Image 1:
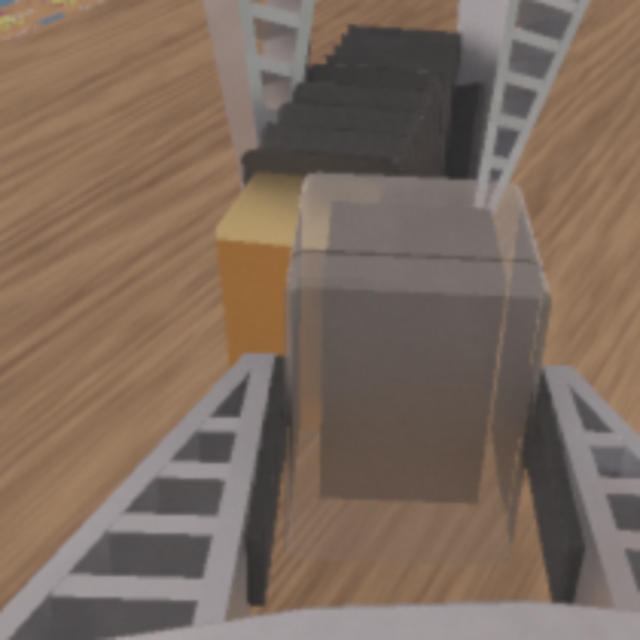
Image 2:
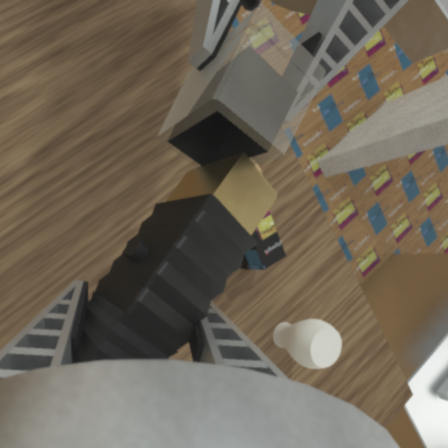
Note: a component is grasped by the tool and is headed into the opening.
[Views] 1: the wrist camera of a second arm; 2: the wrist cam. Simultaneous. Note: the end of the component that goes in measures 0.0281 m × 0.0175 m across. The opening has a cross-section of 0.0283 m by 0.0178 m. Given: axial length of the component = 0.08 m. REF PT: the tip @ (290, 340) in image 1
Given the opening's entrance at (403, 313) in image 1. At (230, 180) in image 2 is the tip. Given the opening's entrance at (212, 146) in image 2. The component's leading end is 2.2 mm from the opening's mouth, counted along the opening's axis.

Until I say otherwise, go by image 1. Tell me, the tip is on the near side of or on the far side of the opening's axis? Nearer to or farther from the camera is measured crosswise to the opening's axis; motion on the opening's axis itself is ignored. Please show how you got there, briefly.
Image 1: tip at (290, 340), opening at (403, 313)
Image 2: tip at (230, 180), opening at (212, 146)
Let g be the gap along the axis, d the offset away from image 1's camera, and s the offset to the right in image 1
s ≈ -13.4 mm
In image 1 it looks -2.8 mm out along the axis: 0.51 g - 0.85 d - 0.09 s = -2.8
In image 2 it looks 6.7 mm out along the axis: 0.9 g + 0.41 d - 0.17 s = 6.7
Solving: g = 2.2 mm, d = 6.0 mm
=> Far side
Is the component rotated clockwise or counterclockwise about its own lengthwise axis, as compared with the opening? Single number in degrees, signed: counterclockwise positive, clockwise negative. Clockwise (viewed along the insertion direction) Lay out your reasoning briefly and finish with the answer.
Across its tip, its midline runs from (225, 333) to (356, 348)
Matched to the opening, that would run from (225, 330) to (356, 350)
So it's rolled about 3° clockwise
=> -3
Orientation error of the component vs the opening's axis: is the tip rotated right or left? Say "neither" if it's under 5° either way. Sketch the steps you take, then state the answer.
Tip at (290, 340)
50 mm back along its center line: (373, 170)
If it were straight, that would be at (314, 178)
The difference has a component of 59.1 px right
At about 6.09 px/mm, that's 59.1 / 6.09 = 9.7 mm
Its rear end leans asin(9.7 / 50) = 11° that way, so its tip points left
=> Left
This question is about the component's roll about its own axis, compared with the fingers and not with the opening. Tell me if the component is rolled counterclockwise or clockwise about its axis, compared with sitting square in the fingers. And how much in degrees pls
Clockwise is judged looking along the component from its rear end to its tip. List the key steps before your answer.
Across its tip, its midline runs from (225, 333) to (356, 348)
Square in the fingers, that would run from (229, 310) to (351, 370)
So it's rolled about 24° clockwise
=> 24° clockwise
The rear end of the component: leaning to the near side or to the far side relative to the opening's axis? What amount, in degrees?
3° to the near side
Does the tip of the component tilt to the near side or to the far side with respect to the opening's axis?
Far side
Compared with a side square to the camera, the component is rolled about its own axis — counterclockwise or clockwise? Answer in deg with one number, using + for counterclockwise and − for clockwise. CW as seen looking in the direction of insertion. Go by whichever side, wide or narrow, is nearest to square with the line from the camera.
-24
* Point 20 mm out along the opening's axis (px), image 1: (401, 237)
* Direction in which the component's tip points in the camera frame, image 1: [-0.19, 0.55, -0.81]
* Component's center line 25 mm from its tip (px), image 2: (186, 241)
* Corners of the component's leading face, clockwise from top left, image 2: (191, 169), (244, 151), (277, 193), (219, 201)
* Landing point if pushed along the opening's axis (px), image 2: (233, 174)
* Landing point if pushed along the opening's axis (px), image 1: (289, 350)
